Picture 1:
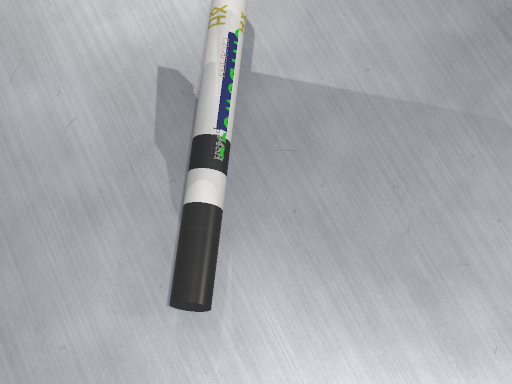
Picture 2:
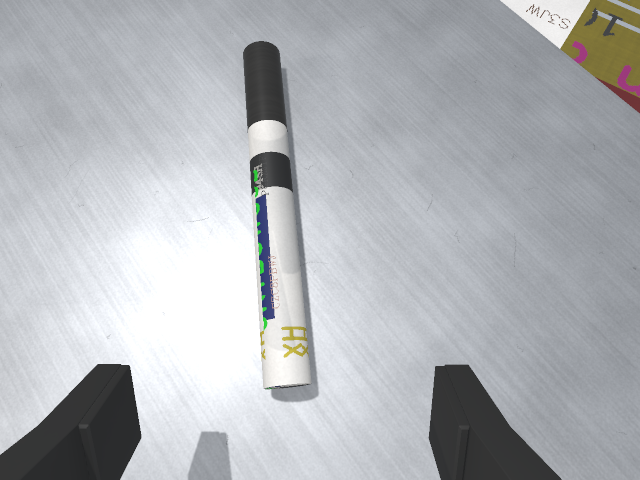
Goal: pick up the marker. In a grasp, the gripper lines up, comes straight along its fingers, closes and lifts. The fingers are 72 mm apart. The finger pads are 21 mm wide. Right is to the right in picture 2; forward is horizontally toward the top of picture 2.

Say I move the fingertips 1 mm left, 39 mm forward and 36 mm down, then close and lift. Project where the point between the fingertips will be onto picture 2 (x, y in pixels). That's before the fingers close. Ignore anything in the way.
(291, 287)

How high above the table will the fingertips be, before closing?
13 mm

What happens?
It's held firmly, and lifts cleanly.

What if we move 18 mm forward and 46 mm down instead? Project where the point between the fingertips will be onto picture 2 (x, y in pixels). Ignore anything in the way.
(295, 350)

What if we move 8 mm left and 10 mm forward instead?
(253, 358)

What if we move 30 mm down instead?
(291, 404)

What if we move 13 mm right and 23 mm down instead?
(333, 404)
